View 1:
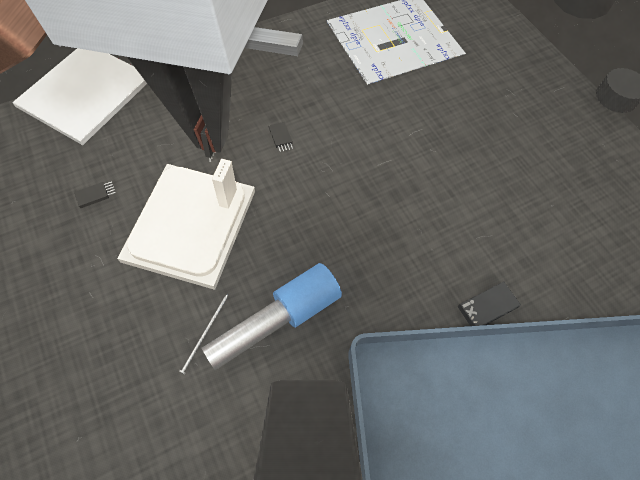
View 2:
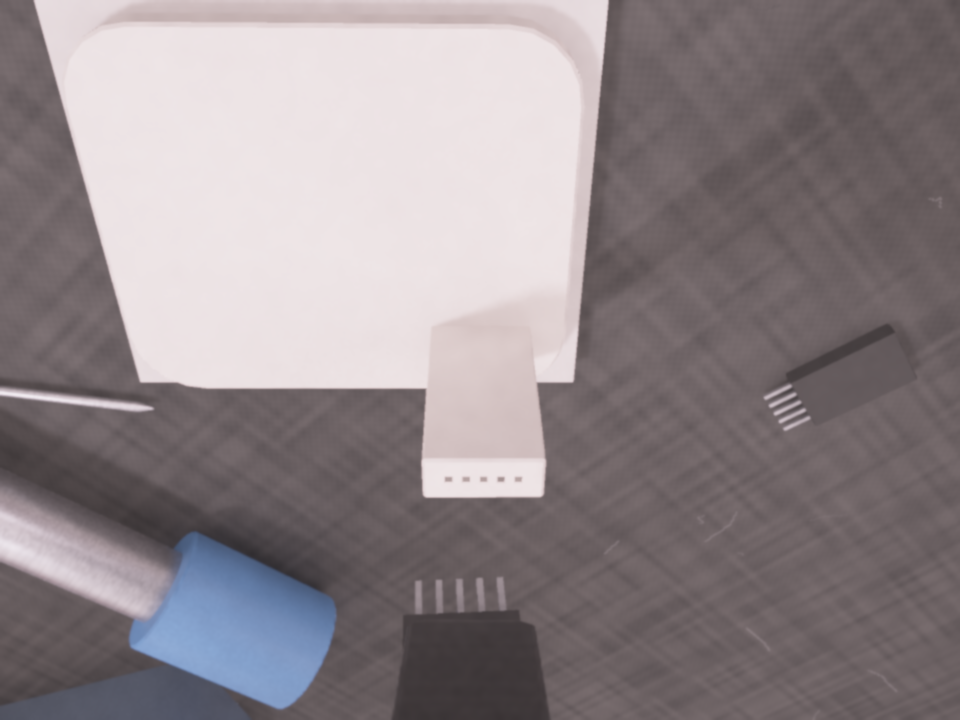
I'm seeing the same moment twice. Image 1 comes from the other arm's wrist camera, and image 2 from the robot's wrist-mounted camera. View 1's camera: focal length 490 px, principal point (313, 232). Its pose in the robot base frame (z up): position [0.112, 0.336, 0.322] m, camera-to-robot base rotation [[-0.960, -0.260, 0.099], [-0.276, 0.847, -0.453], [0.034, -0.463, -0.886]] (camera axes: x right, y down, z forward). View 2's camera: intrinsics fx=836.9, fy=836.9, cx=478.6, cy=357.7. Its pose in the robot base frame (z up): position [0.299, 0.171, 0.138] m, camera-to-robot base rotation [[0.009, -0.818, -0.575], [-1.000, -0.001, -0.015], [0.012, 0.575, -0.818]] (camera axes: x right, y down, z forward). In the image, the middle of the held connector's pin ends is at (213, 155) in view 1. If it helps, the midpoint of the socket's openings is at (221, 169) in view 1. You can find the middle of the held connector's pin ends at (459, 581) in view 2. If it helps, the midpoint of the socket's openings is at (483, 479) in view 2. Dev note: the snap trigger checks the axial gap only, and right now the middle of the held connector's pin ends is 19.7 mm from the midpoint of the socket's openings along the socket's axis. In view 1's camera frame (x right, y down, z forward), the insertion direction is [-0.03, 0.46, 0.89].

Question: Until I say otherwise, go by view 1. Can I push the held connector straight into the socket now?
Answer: Not yet. Swing the held connector's back end 2° toward the viewer, pivoting on its tip. Shift the held connector 0.0030 m to the right and 0.0021 m away from the viewer. Then slide it straight in.
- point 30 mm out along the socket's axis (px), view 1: (215, 141)
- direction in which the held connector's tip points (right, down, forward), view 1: [-0.05, 0.50, 0.86]
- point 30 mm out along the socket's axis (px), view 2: (487, 659)
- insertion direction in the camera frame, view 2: [-0.01, -0.58, 0.82]
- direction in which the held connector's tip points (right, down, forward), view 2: [-0.06, -0.58, 0.81]
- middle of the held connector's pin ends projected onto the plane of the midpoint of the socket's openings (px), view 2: (460, 472)
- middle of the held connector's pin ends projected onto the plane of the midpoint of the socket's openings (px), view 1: (217, 173)
